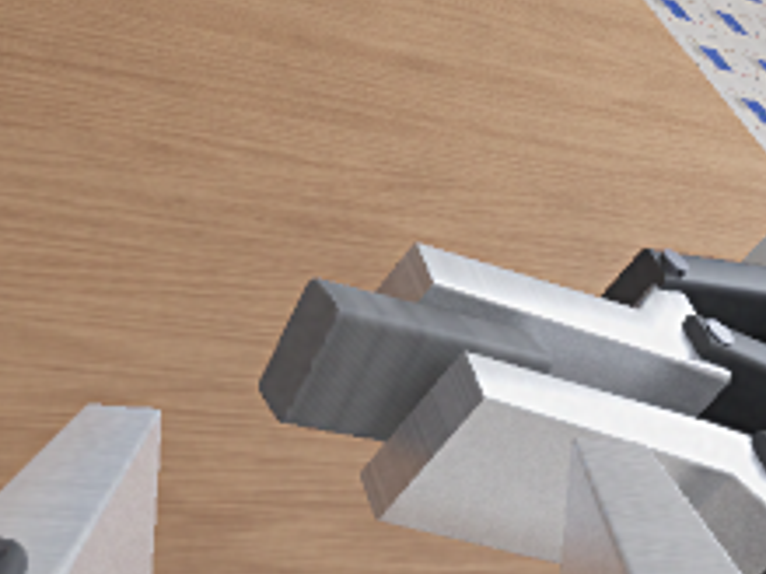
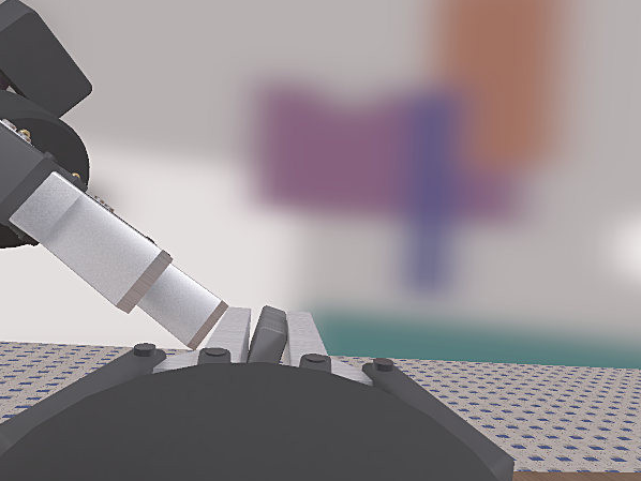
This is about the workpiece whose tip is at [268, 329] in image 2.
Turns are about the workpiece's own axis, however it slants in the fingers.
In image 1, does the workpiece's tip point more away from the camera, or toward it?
toward
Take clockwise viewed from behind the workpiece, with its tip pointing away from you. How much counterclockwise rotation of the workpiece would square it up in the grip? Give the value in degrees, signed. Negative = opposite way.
15
